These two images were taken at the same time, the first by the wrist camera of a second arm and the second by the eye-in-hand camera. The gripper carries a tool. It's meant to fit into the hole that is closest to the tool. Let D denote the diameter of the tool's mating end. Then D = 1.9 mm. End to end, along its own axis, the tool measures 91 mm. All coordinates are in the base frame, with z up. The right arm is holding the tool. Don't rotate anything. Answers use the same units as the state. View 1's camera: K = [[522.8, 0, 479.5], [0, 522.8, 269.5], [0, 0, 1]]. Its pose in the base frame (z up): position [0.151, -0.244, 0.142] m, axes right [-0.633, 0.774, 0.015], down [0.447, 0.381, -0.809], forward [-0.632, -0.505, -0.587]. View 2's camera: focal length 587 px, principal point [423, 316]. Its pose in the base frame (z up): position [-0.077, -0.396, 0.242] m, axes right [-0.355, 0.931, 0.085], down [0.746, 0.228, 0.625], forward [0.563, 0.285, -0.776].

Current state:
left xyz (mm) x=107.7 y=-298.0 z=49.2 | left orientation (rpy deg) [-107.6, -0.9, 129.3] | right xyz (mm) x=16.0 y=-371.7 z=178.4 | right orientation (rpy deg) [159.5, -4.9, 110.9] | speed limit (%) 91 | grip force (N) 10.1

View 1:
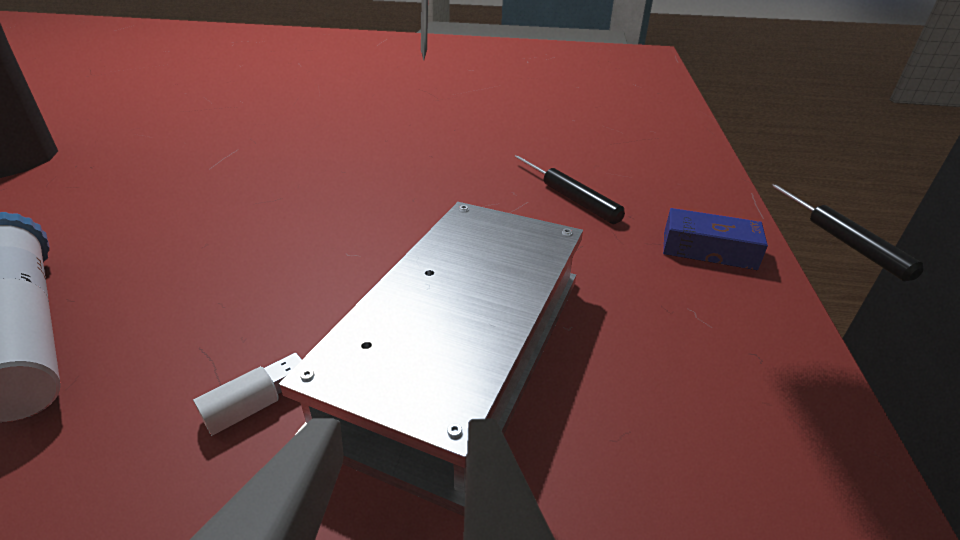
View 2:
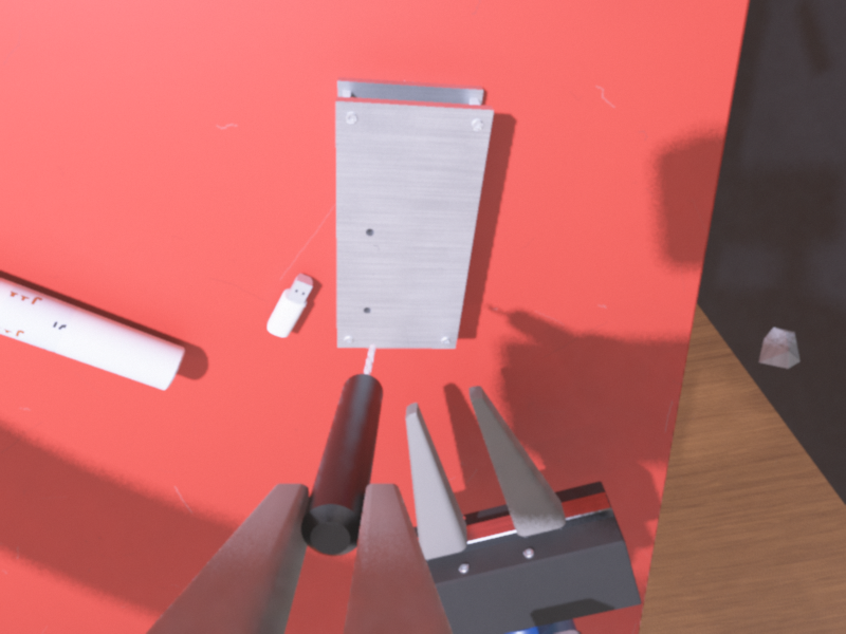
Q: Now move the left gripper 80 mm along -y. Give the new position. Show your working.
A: Now at x=107.7 y=-298.0 z=49.2
Move by x=0.0 y=-80.0 z=0.0
x: 107.7 + 0.0 = 107.7
y: -298.0 - 80.0 = -378.0
z: 49.2 + 0.0 = 49.2
Answer: x=107.7 y=-378.0 z=49.2

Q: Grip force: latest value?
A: 10.1 N
